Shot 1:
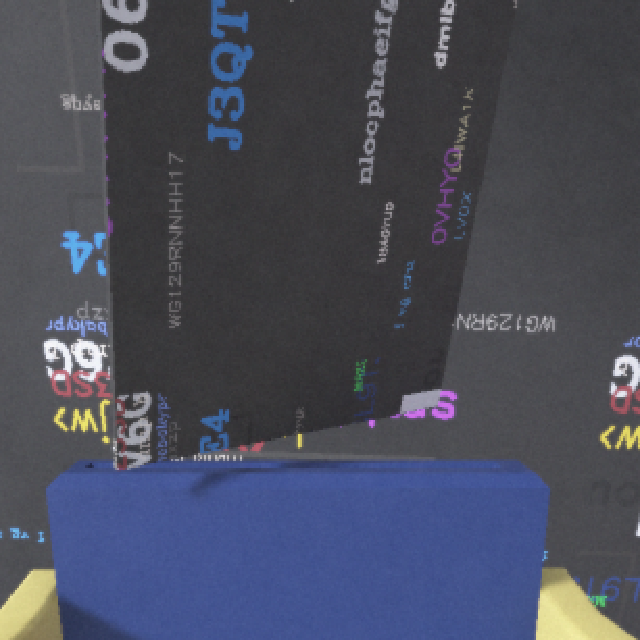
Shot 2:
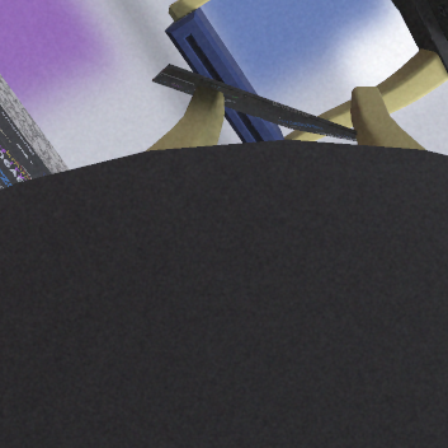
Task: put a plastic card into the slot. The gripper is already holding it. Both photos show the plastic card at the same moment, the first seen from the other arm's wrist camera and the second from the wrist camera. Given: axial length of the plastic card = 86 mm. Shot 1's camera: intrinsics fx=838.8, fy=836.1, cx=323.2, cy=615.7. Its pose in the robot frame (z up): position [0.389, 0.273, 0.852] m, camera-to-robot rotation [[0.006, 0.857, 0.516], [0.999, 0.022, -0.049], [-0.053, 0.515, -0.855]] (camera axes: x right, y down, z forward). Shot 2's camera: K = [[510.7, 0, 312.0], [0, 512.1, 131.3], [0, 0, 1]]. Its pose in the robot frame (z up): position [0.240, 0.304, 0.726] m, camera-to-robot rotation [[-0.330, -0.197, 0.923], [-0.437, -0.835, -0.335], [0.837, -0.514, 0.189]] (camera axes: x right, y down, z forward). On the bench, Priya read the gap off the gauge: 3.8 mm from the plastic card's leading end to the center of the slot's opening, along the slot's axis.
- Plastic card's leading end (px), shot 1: (295, 434)
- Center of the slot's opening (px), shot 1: (294, 465)
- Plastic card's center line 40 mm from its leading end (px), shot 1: (328, 99)
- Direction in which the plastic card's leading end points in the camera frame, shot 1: [-0.11, 0.81, 0.58]
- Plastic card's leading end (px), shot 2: (224, 105)
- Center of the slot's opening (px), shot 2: (230, 99)
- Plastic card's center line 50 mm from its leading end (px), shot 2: (255, 107)
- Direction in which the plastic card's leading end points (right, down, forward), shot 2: [-0.33, -0.06, 0.94]
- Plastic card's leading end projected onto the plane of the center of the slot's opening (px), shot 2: (224, 102)
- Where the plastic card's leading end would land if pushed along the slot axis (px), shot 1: (296, 461)
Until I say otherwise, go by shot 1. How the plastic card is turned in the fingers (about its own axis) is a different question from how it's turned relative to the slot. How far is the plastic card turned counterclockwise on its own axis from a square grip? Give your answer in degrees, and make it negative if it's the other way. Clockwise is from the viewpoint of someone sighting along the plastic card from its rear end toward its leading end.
-19
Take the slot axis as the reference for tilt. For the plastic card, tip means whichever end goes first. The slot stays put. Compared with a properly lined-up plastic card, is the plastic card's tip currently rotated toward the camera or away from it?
The tip is rotated 15° away from the camera.
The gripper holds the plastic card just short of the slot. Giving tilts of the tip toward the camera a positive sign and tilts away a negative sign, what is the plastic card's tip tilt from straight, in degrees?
-15°
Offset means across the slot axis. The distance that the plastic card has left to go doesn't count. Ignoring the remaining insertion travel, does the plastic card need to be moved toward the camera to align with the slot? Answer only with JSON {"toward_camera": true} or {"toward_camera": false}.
{"toward_camera": true}
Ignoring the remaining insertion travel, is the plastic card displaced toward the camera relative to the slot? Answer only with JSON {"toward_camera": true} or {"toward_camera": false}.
{"toward_camera": false}
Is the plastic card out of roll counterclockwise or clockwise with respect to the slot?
Counterclockwise
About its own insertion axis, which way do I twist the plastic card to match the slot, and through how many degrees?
Clockwise, through 37 degrees.
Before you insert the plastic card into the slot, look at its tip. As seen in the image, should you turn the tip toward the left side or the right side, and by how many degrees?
The right side, 6 degrees
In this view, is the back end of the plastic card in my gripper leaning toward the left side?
No
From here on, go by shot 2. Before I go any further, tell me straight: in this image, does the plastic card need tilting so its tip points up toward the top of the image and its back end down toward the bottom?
Yes
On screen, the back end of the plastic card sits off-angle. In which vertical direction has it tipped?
Up
